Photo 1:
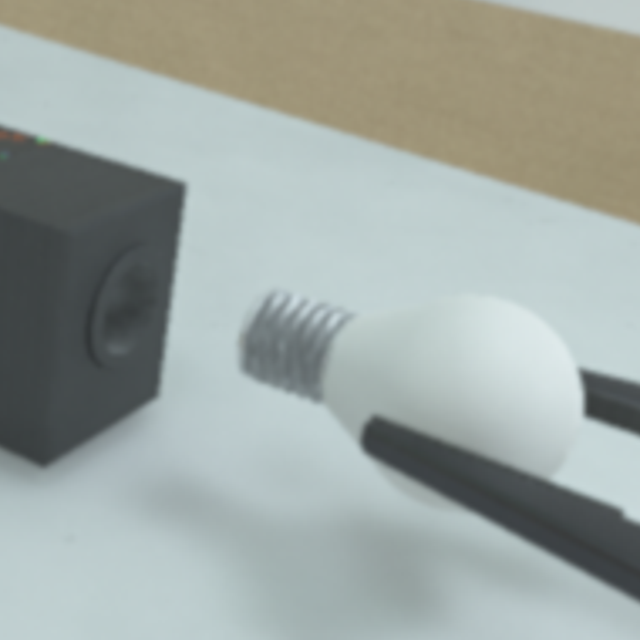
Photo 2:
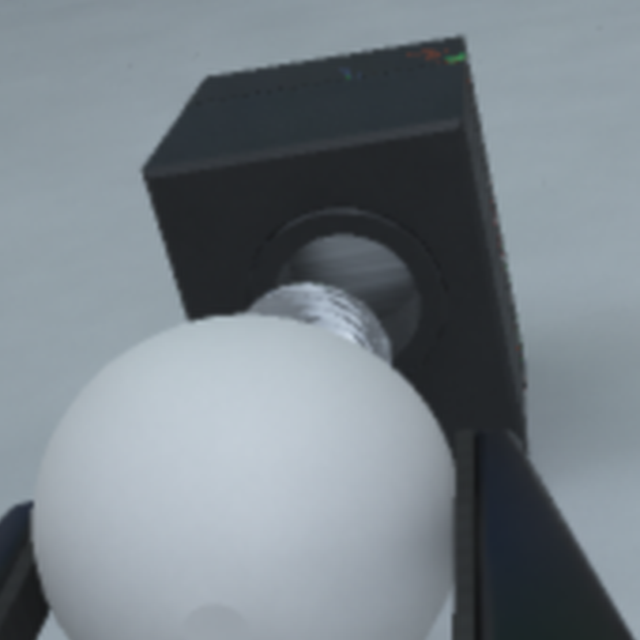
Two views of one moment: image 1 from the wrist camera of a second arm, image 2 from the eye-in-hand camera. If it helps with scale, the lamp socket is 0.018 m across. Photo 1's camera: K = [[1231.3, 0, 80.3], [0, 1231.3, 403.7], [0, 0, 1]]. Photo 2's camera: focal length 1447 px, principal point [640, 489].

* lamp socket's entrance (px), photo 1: [131, 309]
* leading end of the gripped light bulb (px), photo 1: [260, 332]
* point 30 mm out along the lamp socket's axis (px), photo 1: [272, 361]
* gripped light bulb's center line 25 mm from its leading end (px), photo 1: [392, 378]
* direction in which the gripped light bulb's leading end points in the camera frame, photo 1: [-0.79, -0.33, 0.52]
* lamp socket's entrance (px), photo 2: [347, 304]
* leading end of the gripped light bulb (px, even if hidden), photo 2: [313, 354]
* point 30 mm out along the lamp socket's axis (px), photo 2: [326, 406]
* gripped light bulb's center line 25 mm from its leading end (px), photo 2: [278, 456]
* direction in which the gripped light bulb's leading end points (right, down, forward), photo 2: [-0.07, -0.45, 0.89]
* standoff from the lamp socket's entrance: 27 mm
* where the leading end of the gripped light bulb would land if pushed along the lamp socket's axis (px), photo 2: [334, 268]
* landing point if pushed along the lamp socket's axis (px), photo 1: [132, 285]
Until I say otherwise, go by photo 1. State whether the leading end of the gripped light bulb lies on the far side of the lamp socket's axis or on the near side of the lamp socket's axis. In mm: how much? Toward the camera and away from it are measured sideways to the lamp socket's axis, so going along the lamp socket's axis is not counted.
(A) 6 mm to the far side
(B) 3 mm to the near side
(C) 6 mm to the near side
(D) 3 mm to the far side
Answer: B
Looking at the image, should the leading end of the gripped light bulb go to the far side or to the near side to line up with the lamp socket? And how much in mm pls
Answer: far side, 3 mm
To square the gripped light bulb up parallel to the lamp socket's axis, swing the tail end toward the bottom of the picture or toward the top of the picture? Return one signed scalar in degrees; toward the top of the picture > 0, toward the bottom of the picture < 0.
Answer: -1
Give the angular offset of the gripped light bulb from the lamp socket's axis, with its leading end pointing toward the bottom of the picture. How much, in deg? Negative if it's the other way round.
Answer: 1
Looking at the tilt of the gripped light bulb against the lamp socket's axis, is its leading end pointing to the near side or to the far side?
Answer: far side
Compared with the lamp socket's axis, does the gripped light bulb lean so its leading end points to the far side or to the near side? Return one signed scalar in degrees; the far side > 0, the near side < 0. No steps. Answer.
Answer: 2
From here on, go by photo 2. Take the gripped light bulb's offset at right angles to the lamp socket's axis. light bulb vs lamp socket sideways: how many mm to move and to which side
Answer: 2 mm, right
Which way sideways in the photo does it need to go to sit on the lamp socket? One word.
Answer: right
